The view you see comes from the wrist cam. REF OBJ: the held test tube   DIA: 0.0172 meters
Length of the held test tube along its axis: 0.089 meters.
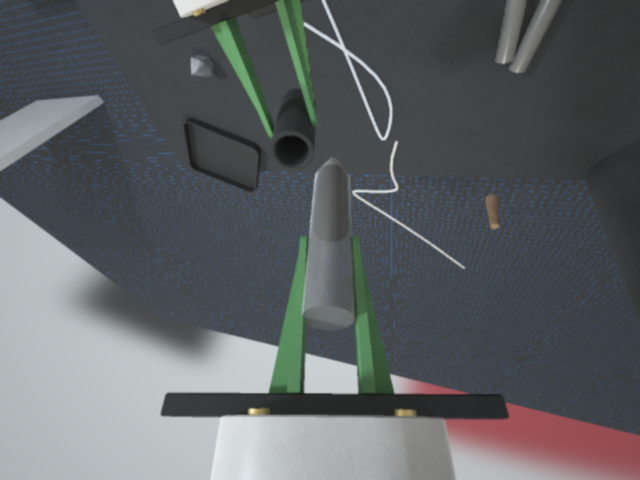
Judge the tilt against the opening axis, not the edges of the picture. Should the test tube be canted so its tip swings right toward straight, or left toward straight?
Left

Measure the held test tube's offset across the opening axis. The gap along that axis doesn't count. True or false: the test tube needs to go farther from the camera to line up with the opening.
False

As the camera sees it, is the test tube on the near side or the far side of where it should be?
the far side

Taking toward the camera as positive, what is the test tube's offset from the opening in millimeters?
-2 mm

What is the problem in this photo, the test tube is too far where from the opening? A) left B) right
B

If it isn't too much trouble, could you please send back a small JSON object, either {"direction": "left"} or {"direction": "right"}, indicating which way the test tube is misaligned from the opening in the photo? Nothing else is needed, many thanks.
{"direction": "right"}
